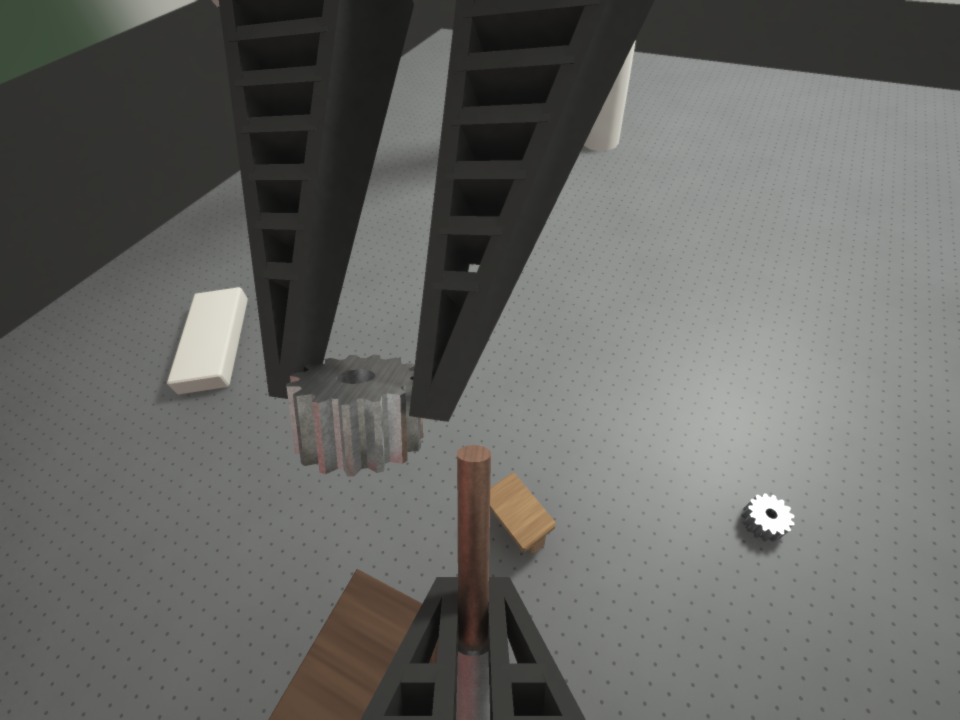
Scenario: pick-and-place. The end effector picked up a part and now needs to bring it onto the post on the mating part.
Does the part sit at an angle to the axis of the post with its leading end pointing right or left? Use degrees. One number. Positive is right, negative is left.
-0.7
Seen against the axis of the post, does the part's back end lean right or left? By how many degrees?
0.7 degrees right
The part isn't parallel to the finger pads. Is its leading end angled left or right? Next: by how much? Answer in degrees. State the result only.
1.3 degrees left
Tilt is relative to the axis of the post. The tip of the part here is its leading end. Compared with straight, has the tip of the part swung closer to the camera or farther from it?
farther
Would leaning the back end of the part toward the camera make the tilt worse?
Yes
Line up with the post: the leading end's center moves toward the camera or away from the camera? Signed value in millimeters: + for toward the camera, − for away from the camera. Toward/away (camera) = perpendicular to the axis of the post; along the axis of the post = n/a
+6.3
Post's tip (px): (474, 453)
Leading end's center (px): (360, 440)
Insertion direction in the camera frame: [0.00, 0.95, 0.32]
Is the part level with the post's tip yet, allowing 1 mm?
Yes
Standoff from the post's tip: 0.5 mm
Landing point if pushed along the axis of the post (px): (360, 443)
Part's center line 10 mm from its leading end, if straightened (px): (356, 391)
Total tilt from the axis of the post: 1.8 degrees
